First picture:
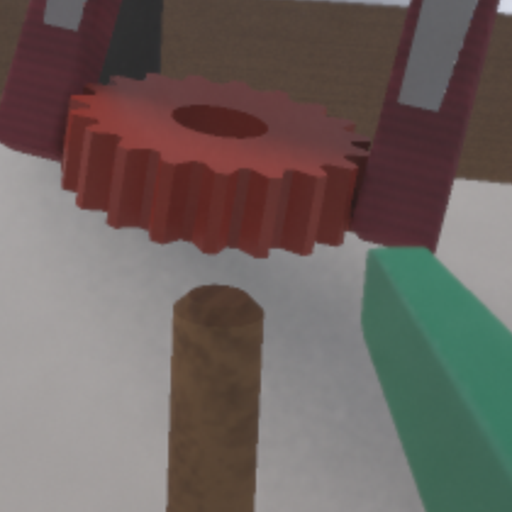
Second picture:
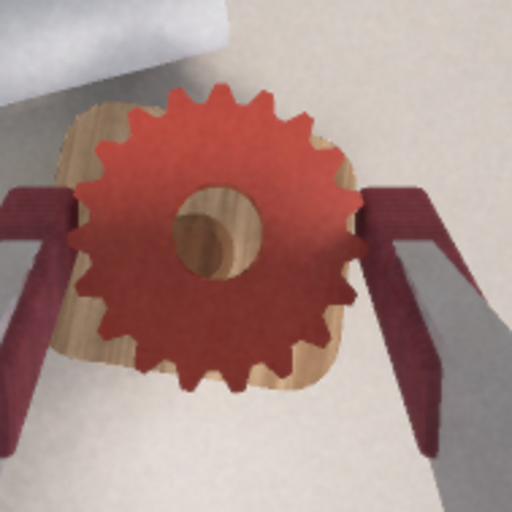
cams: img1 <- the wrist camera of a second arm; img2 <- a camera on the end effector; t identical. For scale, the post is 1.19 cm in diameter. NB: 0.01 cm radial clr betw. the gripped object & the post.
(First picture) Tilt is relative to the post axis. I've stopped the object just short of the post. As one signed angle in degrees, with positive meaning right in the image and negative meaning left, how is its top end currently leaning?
7°
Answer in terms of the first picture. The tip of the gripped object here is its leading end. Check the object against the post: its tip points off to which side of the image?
Left
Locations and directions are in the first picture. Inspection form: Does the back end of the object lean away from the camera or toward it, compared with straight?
The back end leans 3° toward the camera.
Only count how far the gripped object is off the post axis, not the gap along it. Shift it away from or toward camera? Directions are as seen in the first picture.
Away
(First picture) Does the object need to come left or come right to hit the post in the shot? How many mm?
Right, 2 mm
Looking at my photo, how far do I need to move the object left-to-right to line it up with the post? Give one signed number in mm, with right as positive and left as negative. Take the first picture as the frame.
+2 mm
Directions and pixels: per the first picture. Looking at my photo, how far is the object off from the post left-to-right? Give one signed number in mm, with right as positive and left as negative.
-2 mm
